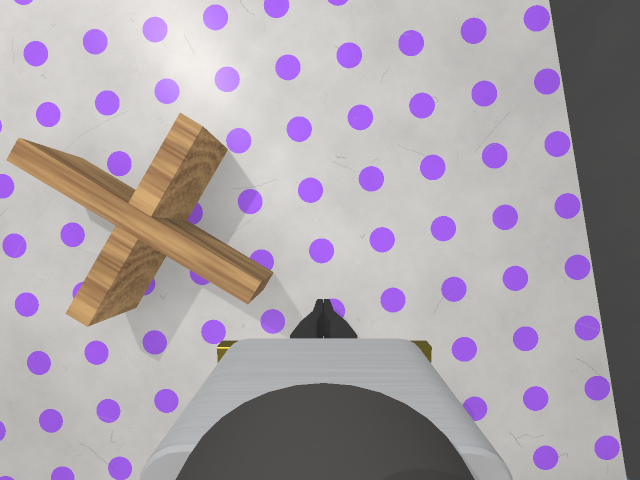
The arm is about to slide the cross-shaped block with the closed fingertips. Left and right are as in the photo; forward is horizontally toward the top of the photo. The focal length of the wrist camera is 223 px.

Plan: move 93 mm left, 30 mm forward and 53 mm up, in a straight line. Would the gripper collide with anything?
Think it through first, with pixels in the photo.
Path of the gripper's tip: (323, 314) to (120, 289)
Height above the table: 8 mm to 61 mm
After 42 mm, a finger hits the cross-shaped block at (254, 293).
Answer: Yes

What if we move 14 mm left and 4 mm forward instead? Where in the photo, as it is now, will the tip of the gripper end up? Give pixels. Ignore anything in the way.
(302, 308)

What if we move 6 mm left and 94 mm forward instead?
(314, 178)

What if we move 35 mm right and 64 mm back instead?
(374, 405)

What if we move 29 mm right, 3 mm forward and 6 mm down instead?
(363, 307)
